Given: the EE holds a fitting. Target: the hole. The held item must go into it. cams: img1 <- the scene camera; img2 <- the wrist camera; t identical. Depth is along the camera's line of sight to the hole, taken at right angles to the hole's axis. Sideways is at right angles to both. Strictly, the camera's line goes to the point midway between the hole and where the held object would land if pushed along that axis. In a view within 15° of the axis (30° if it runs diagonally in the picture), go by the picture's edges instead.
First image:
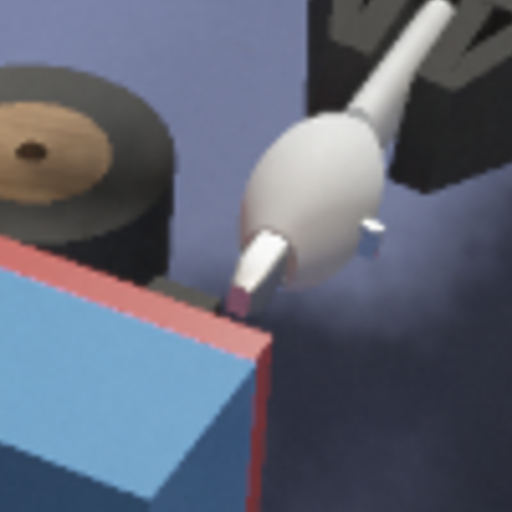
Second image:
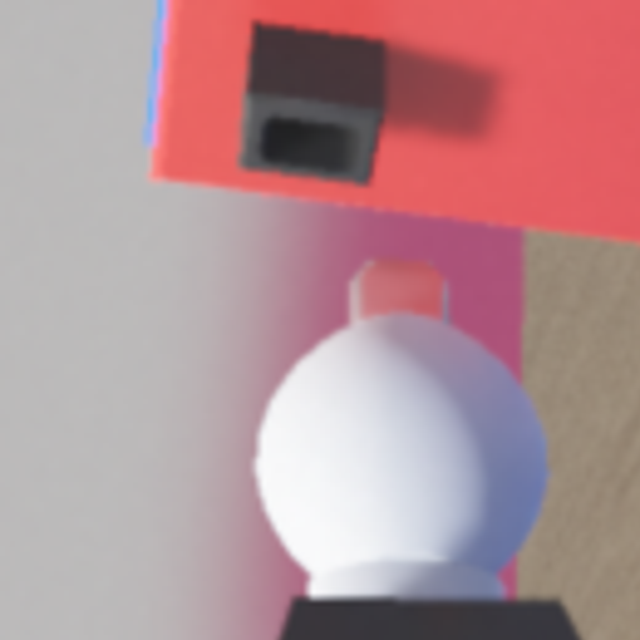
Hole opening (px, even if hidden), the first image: (188, 321)
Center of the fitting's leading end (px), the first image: (238, 300)
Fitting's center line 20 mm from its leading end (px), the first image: (329, 179)
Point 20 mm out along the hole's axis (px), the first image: (289, 196)
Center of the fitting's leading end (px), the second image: (398, 272)
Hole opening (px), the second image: (309, 145)
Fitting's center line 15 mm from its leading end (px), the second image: (403, 450)
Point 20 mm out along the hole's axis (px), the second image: (300, 372)
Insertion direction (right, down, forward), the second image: [-0.01, -0.79, 0.62]
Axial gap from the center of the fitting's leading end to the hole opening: 11 mm
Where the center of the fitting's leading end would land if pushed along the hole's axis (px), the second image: (399, 154)
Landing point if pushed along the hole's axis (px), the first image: (183, 369)

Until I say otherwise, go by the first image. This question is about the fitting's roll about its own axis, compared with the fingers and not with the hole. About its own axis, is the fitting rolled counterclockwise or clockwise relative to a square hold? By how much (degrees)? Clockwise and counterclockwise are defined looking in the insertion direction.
0°

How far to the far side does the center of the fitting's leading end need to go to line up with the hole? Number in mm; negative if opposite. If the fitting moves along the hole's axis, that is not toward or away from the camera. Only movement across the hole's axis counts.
-5

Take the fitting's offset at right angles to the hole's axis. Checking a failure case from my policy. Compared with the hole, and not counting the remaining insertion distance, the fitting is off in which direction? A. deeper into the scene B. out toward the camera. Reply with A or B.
A

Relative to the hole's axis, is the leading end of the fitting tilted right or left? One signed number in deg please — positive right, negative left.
1

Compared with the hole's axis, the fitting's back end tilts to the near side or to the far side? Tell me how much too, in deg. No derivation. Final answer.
2° to the far side

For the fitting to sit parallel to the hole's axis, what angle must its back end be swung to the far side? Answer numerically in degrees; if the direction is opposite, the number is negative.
-2

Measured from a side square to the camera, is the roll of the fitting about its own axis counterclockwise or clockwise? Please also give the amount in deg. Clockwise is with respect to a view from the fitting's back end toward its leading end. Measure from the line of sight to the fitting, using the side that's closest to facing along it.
17° clockwise

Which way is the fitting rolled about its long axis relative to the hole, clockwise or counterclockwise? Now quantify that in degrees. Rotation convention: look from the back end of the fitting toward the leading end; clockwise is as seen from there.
7° counterclockwise

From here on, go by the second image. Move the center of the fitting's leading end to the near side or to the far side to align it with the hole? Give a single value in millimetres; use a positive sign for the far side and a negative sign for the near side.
-1

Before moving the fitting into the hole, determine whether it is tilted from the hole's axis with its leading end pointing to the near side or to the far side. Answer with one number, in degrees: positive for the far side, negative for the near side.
2
